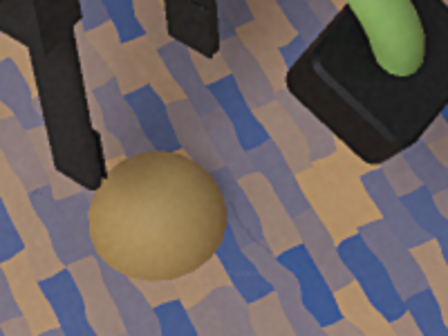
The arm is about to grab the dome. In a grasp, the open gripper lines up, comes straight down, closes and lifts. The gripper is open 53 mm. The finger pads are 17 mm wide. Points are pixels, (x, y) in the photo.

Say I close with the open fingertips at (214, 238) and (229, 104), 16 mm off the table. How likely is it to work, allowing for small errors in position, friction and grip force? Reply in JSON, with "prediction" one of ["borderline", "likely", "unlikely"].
{"prediction": "unlikely"}
